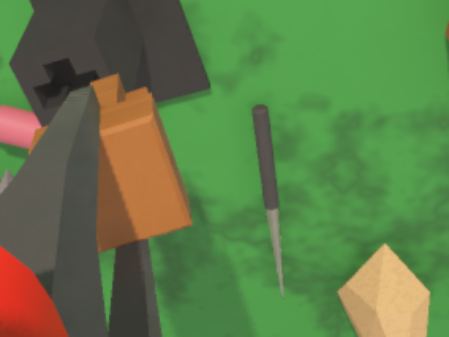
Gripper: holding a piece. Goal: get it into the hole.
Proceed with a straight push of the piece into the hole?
No. Swing the piece's tail end 3° left and 13° away from the camera, pivoting on its tip. Shift the piece 14.2 mm left and 8.3 mm away from the camera. Then guide it straight in.

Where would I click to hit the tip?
(116, 110)

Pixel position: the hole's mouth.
(69, 90)

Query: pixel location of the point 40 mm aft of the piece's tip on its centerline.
(112, 176)

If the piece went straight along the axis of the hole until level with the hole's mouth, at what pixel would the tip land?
(123, 80)

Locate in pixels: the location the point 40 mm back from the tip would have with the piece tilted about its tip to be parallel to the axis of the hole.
(94, 206)

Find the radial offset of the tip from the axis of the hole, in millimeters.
16.5 mm
